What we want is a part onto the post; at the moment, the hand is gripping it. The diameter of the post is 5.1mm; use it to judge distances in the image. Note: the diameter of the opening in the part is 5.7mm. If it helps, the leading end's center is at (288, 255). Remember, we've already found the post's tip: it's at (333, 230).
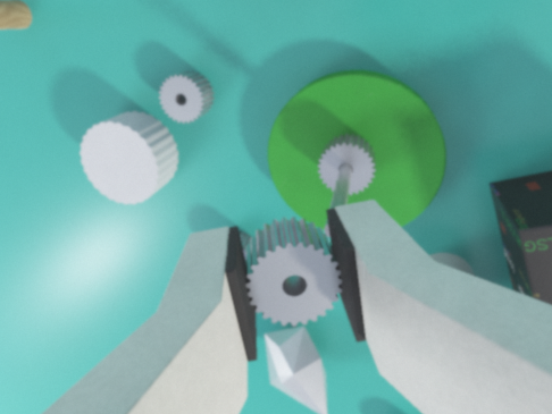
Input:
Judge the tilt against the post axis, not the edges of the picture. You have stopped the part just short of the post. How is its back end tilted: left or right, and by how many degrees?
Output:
Right, 17°

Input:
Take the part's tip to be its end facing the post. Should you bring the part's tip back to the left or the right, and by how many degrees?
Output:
The right, 17°

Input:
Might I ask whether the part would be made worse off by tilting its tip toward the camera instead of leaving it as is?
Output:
No

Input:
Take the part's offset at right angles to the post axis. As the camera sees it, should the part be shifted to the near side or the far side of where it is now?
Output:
the near side

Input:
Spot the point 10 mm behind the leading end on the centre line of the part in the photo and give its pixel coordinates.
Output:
(293, 278)

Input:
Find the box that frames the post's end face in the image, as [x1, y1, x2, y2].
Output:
[324, 223, 342, 238]

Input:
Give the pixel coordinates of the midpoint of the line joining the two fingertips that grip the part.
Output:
(289, 258)

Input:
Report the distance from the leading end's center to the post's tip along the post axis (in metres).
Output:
0.0140 m

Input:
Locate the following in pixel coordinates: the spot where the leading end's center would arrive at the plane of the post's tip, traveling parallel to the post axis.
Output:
(299, 227)

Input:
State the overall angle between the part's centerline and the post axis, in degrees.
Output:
19°
